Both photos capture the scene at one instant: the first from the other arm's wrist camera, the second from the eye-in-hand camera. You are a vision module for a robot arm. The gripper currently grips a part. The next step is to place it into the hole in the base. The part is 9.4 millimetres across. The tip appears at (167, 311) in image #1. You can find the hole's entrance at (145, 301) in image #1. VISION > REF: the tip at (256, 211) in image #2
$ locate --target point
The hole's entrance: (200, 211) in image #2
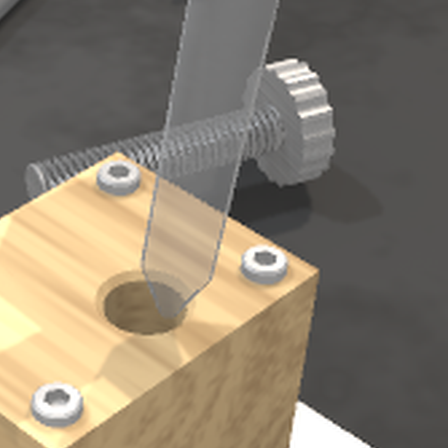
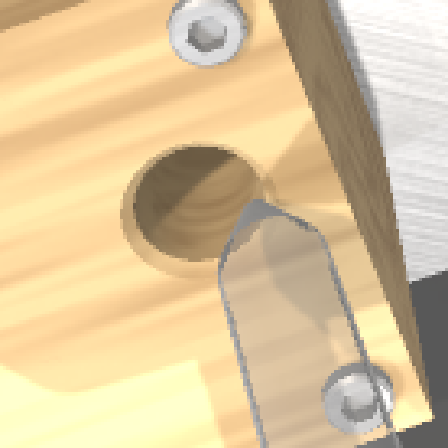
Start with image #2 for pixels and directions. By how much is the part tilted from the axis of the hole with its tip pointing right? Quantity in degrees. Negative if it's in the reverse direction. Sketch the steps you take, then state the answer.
Tip at (256, 211)
20 mm back along its center line: (300, 352)
If it were straight, that would be at (266, 362)
The difference has a component of 34.4 px right
At about 13.17 px/mm, that's 34.4 / 13.17 = 2.6 mm
Its tail end leans asin(2.6 / 20) = 7° that way, so its tip points left
Answer: -7
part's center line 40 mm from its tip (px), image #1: (219, 63)
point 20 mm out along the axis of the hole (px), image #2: (203, 361)
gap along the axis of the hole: 1.6 mm
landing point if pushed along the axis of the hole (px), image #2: (255, 200)
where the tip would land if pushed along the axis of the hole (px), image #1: (167, 321)
